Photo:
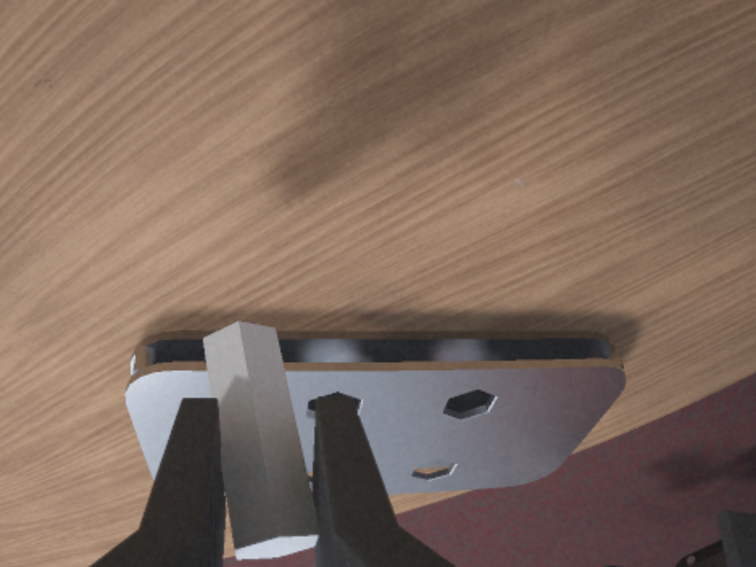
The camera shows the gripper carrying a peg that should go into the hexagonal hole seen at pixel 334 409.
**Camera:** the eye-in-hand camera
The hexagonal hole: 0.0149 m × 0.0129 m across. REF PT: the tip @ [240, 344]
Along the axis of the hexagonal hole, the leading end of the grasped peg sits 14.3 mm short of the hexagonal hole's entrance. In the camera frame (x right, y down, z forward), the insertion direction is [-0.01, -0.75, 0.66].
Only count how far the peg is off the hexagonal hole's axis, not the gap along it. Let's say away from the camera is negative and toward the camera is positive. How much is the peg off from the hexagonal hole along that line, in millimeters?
+45.3 mm
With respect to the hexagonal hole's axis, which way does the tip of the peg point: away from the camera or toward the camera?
toward
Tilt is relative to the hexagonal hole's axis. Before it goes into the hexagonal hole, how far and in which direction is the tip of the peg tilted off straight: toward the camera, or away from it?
7° toward the camera
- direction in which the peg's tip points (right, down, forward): [-0.18, -0.81, 0.56]
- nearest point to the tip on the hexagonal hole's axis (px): [338, 459]
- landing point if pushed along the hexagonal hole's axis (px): [242, 285]
